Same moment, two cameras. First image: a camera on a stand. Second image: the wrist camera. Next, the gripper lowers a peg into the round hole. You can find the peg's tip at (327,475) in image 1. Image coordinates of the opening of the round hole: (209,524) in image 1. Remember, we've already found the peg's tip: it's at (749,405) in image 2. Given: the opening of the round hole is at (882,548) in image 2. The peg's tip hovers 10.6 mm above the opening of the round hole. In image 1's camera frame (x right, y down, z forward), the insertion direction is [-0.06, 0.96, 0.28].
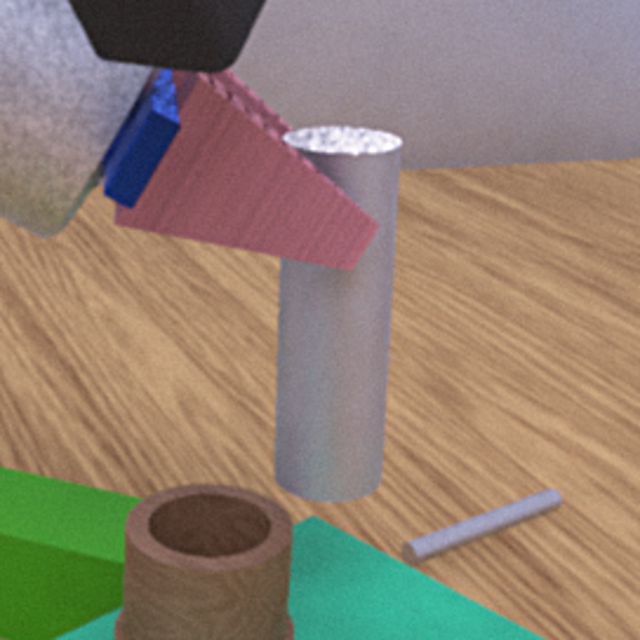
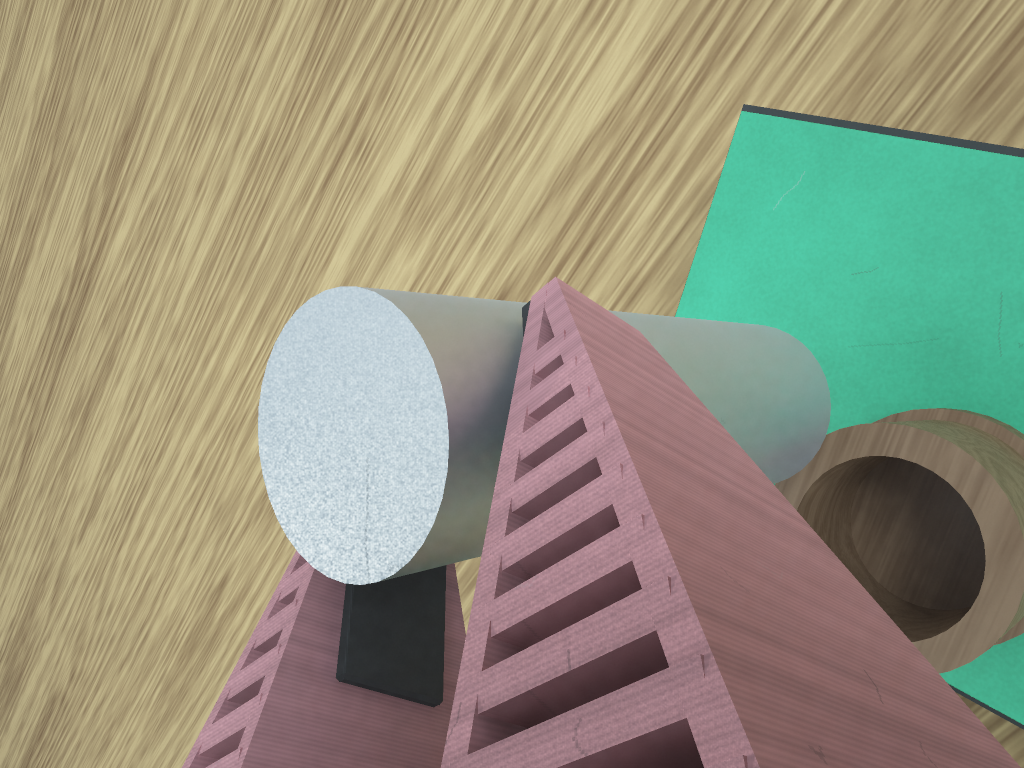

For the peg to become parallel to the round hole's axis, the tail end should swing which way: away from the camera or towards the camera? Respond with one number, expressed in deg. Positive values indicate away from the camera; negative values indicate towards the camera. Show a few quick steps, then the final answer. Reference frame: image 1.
If it were straight, the peg would be seen about 62° from end-on
It's seen about 62° from end-on
Its tail end leans 62 - 62 = 0°
So: 0

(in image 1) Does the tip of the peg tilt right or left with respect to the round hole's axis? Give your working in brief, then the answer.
Tip at (327,475)
50 mm back along its center line: (336,272)
If it were straight, that would be at (343,272)
The difference has a component of 6.9 px left
At about 4.52 px/mm, that's 6.9 / 4.52 = 1.5 mm
Its tail end leans asin(1.5 / 50) = 2° that way, so its tip points right
So: right

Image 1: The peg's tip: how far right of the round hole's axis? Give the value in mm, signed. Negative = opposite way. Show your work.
Tip at (327,475), round hole at (209,524)
Gap along the axis ≈ 10.6 mm
Pushed straight in, it lands at (324,515)
Its miss has a component of 114.1 px right
Scale that way ≈ 4.31 px/mm
Offset = 114.1 / 4.31 = 26.5 mm
So: 26.5

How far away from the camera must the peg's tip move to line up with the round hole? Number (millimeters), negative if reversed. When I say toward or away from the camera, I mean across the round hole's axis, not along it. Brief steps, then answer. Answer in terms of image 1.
Image 1: tip at (327,475), round hole at (209,524)
Image 2: tip at (749,405), round hole at (882,548)
Let g be the gap along the axis, d the offset away from image 1's camera, and s the offset to the right in image 1
s ≈ 26.5 mm
In image 1 it looks 11.9 mm out along the axis: 0.86 g + 0.5 d - 0.03 s = 11.9
In image 2 it looks 7.7 mm out along the axis: 0.34 g + 0.94 d - 0.08 s = 7.7
Solving: g = 11.0 mm, d = 6.5 mm
So: -6.5
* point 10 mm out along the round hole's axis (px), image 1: (211,485)
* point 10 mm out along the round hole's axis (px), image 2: (859,557)
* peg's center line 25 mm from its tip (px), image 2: (669,411)
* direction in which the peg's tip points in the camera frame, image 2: [0.65, -0.02, 0.76]
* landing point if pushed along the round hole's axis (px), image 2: (778,404)
